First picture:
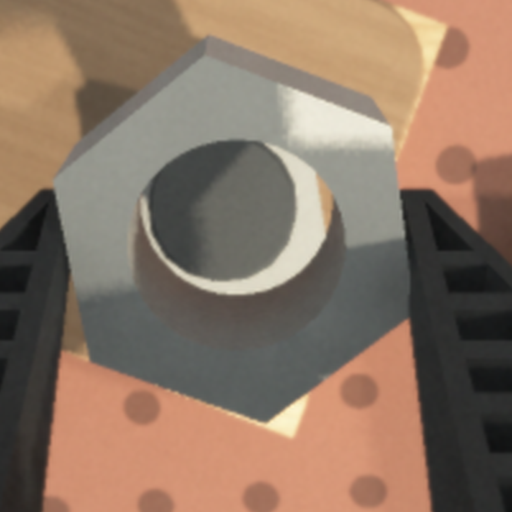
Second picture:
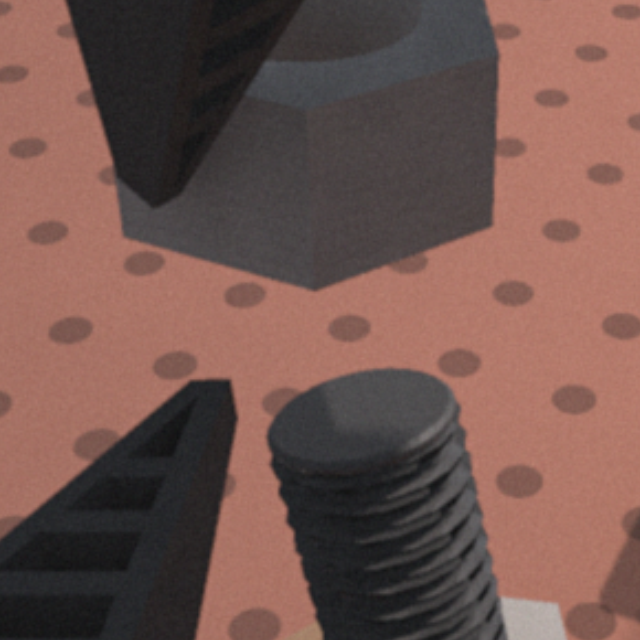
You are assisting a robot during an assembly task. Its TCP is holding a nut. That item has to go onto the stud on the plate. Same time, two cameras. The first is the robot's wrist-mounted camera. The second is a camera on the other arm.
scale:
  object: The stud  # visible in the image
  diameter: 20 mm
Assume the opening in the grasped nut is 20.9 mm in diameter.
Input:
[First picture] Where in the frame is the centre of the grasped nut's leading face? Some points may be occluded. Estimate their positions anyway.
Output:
(236, 203)
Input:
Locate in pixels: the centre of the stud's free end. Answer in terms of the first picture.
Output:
(222, 206)
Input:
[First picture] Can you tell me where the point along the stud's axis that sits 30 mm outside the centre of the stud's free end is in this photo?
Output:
(227, 203)
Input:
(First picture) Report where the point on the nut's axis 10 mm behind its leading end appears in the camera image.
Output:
(236, 227)
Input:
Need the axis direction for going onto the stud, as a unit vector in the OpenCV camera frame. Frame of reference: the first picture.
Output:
[-0.03, 0.00, 1.00]
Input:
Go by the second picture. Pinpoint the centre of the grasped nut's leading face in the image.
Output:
(308, 180)
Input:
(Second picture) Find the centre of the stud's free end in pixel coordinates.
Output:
(359, 412)
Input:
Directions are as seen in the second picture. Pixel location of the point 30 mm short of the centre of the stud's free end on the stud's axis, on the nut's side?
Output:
(287, 126)
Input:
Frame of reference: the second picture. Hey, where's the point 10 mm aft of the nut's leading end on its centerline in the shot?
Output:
(304, 81)
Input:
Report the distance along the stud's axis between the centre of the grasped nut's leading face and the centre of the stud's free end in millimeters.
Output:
24.3 mm
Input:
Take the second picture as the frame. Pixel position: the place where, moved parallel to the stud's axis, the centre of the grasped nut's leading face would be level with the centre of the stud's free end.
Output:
(365, 406)
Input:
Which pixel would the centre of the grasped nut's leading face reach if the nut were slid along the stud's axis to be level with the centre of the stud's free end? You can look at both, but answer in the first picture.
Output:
(231, 205)
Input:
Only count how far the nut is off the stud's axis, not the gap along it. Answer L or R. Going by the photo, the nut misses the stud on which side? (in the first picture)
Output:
R
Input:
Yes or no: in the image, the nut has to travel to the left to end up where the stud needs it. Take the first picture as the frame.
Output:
Yes
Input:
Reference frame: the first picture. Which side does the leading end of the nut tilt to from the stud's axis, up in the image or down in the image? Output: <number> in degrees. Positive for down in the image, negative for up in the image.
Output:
-15
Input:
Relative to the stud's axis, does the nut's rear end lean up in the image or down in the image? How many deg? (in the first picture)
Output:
15° down
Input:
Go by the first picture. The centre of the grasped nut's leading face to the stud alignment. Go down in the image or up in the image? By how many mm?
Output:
0.1 mm down
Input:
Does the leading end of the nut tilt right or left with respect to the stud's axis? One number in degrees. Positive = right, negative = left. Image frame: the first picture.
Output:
+2
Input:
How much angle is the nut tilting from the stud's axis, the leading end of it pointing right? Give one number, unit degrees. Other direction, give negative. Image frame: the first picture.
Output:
+2
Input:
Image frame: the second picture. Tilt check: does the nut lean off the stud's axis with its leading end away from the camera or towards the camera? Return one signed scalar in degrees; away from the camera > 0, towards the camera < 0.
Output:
+12
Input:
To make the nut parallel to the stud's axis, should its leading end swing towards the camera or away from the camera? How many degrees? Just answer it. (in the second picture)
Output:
12° towards
